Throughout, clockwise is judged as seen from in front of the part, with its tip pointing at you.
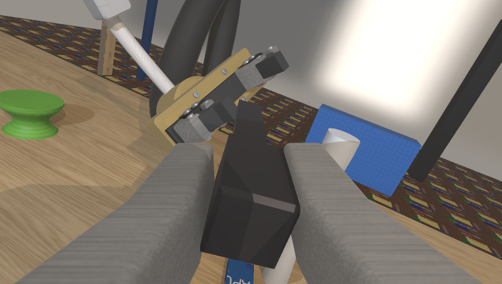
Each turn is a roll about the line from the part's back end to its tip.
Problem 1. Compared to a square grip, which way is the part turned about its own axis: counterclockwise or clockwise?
Counterclockwise
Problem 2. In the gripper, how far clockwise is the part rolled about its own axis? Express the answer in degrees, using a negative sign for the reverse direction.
-17
